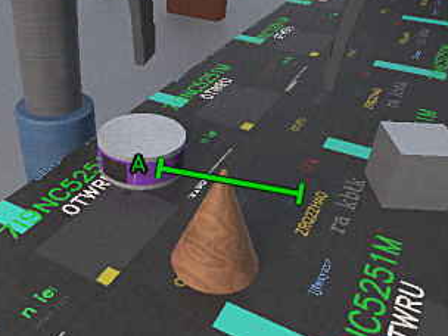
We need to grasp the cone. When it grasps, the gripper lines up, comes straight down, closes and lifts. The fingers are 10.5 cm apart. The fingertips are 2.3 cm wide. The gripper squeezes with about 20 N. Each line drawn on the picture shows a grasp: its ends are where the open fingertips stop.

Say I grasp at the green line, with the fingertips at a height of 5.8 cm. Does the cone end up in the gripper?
No.
